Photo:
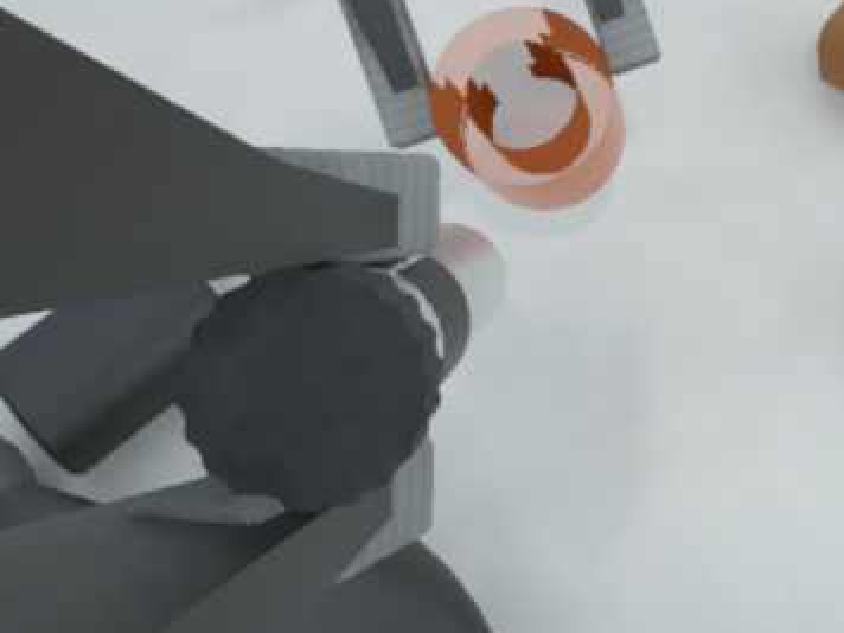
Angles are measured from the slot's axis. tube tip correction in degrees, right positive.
2
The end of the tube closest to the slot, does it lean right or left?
It leans left.
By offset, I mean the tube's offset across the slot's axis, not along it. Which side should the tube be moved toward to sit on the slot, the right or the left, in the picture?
right
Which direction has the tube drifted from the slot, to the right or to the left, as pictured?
It has drifted to the left.
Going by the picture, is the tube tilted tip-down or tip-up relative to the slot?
tip-up
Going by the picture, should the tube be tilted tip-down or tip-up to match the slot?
tip-down
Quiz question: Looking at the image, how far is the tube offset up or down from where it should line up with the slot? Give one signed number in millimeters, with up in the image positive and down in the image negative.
-34.4 mm
